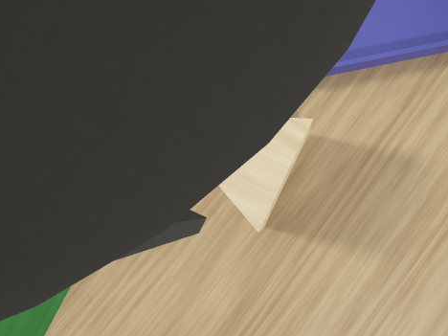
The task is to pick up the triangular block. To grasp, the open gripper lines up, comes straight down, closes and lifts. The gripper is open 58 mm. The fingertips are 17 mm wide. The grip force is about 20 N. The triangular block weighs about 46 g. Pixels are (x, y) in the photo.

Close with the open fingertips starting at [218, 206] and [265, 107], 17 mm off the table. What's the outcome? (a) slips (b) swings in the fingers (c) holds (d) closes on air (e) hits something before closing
c
